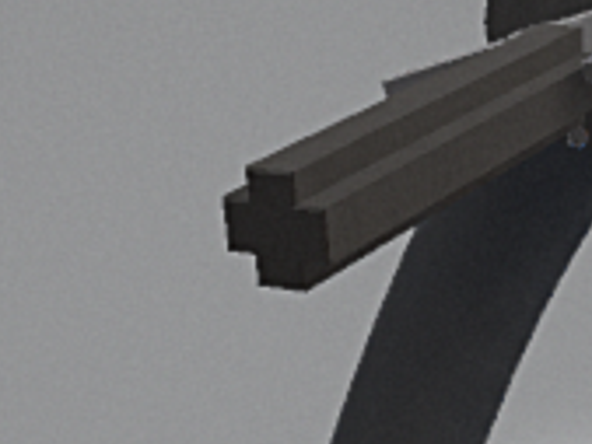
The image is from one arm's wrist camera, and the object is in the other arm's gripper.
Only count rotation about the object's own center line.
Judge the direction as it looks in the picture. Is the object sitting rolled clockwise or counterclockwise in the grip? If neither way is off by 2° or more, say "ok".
clockwise
